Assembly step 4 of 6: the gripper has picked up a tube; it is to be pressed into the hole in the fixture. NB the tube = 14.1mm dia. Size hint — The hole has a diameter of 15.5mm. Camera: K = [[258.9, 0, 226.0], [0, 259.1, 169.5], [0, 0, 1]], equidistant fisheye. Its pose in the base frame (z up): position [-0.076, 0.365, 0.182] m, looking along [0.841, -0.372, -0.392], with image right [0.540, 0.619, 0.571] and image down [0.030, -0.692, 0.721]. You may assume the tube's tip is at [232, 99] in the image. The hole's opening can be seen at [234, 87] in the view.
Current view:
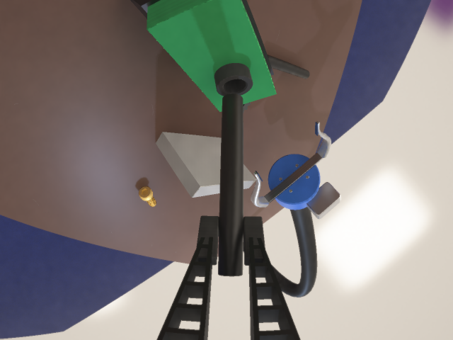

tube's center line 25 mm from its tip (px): [232, 132]
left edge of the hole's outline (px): [223, 89]
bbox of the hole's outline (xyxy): [223, 80, 246, 93]
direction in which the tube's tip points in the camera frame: [0.02, -0.96, 0.30]
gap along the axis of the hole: 4.7 mm
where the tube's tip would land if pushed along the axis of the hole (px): [231, 93]
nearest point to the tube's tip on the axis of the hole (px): [236, 92]
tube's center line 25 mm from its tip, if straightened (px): [239, 131]
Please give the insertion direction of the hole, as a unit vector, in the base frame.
[0.13, 0.44, -0.89]
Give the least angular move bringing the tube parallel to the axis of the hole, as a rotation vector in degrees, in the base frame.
[-9, 6, 1]
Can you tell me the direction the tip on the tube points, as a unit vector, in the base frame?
[0.23, 0.56, -0.79]
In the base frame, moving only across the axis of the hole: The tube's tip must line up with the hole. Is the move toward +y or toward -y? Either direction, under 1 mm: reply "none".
+y
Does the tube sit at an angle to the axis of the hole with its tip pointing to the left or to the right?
right
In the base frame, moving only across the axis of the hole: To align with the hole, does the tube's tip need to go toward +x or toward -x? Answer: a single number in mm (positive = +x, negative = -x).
-4.8
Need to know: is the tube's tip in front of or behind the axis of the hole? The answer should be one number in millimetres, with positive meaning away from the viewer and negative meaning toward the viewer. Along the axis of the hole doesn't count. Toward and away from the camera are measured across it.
7.1
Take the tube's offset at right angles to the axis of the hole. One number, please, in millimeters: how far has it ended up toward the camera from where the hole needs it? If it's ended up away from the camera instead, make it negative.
-7.1 mm
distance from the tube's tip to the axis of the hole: 7.8 mm
